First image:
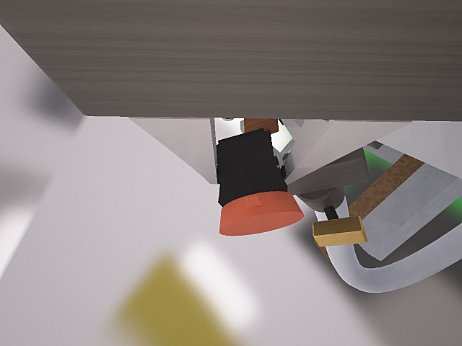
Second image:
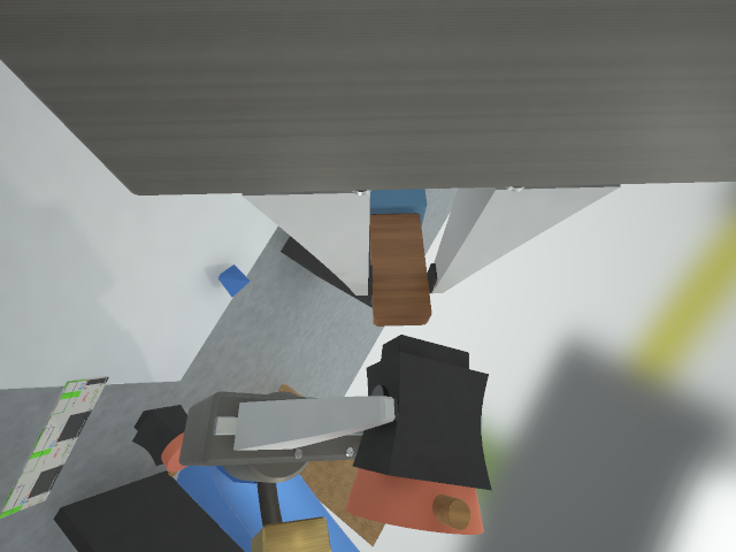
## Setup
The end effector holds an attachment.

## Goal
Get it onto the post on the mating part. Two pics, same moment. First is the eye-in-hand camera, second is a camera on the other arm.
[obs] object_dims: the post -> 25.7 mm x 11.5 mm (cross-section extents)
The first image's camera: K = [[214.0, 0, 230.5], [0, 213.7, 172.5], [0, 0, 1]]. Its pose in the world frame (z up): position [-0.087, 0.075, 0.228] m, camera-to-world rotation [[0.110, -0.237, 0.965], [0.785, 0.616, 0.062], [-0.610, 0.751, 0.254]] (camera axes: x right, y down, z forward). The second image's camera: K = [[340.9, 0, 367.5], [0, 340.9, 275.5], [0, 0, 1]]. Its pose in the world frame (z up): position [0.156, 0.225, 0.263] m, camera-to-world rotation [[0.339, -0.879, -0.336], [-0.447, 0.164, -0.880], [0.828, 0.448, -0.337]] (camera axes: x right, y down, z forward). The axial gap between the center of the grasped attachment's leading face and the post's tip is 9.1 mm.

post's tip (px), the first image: x=261, y=134
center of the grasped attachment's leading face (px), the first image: x=242, y=142
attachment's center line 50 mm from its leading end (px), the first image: x=255, y=201
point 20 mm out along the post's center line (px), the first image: x=262, y=156
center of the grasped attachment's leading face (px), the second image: x=424, y=348
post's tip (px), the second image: x=402, y=323
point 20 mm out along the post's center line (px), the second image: x=405, y=368
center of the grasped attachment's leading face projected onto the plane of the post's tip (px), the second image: x=422, y=329
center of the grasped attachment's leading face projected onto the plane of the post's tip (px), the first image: x=242, y=132
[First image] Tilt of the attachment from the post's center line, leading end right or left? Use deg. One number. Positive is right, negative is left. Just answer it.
-9
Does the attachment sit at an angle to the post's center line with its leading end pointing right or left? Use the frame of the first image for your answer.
left
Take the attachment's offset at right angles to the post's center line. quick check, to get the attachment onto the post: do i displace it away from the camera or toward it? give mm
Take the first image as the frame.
away from the camera, 4.4 mm
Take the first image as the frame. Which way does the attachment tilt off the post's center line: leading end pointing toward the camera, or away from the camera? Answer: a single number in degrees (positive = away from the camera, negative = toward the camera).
3
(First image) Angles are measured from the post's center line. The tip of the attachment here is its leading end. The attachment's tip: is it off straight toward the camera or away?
Away, by 3°.
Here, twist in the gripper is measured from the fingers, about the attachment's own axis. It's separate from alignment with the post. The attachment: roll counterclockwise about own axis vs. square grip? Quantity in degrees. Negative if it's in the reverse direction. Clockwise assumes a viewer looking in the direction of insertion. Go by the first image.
16
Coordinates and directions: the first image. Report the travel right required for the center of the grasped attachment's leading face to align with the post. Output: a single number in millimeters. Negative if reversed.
15.0
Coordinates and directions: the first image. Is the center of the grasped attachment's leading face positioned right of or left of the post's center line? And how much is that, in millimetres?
left, 15.0 mm
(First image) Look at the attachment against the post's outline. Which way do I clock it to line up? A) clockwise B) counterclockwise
B
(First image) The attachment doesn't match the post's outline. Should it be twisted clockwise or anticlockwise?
anticlockwise
